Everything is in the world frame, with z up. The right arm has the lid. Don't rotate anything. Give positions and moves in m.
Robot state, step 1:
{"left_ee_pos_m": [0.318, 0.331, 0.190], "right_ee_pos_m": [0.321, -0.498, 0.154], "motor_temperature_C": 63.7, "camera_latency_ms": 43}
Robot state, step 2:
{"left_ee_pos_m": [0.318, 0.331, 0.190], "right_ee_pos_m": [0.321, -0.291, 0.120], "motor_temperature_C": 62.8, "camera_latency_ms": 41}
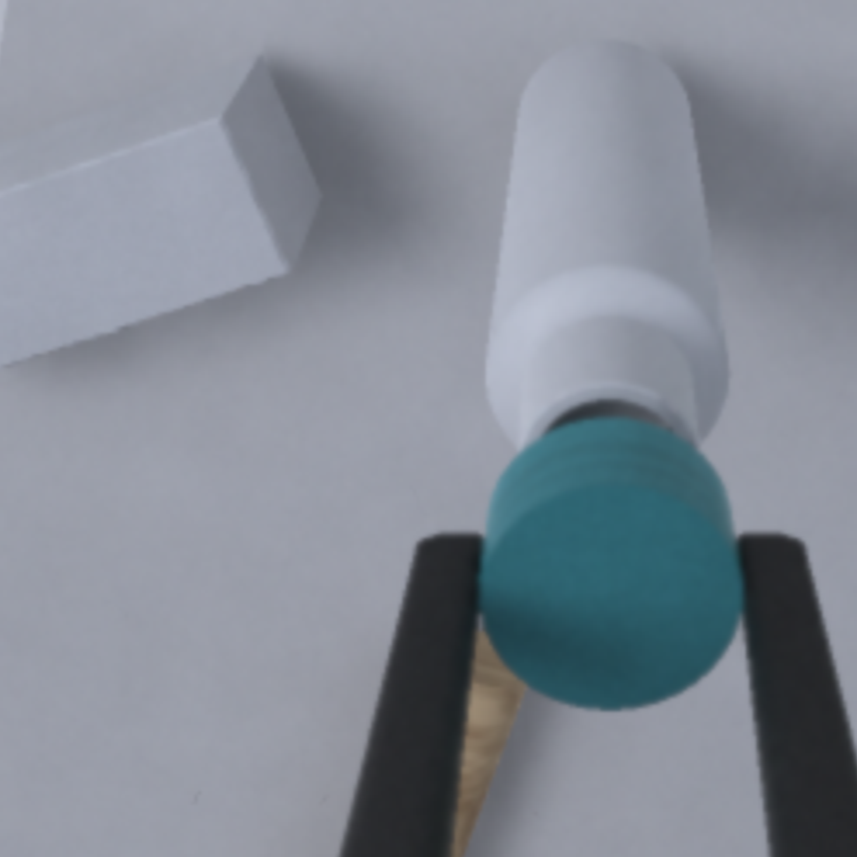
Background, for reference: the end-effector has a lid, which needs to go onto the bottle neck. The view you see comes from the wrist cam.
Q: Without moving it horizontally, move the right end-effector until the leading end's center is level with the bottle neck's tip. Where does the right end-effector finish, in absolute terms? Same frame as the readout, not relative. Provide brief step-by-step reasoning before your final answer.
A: Now at [0.321, -0.291, 0.120]
Move by [0.000, 0.000, -0.011]
x: 0.321 + 0.000 = 0.321
y: -0.291 + 0.000 = -0.291
z: 0.120 - 0.011 = 0.109
Answer: [0.321, -0.291, 0.109]
